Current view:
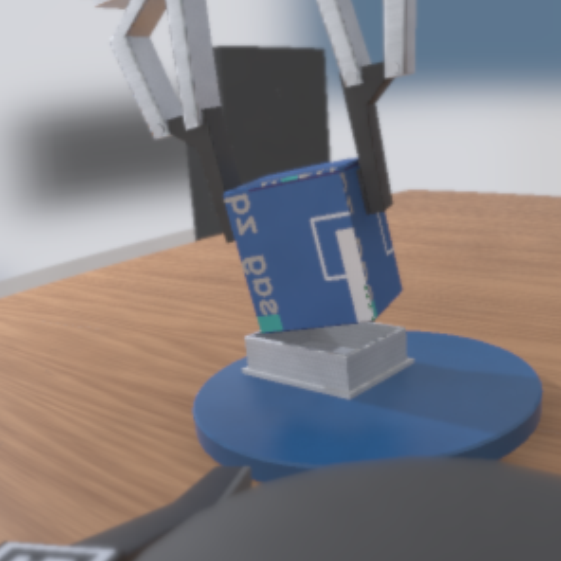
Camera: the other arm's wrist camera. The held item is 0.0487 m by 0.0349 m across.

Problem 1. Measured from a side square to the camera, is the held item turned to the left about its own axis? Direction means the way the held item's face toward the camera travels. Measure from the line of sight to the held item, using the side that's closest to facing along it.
Yes

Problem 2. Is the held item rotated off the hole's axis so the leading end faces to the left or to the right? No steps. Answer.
Right

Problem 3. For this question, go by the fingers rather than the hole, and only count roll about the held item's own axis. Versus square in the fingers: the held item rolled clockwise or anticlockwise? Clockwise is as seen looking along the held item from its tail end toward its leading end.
Clockwise

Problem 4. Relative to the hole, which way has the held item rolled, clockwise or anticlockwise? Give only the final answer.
Anticlockwise

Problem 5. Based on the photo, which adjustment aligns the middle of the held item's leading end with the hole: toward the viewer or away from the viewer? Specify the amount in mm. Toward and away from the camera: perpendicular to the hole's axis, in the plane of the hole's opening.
Hard to tell from this view: somewhere between 3.0 mm toward and 8.0 mm away. A closer look or another angle would help.

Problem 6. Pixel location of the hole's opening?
(324,331)

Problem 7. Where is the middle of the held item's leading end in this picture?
(333,313)

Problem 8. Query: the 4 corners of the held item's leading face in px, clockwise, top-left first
(264,334), (299,306), (400,293), (373,321)

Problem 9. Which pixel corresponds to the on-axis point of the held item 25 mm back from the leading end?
(318,253)

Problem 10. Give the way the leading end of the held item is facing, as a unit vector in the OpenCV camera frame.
[0.21, 0.92, 0.34]

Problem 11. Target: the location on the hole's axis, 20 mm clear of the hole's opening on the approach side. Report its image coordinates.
(320,284)

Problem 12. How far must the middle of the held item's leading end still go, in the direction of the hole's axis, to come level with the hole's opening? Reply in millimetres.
9.0 mm

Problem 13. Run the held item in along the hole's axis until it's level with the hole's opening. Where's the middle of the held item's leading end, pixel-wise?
(335,334)
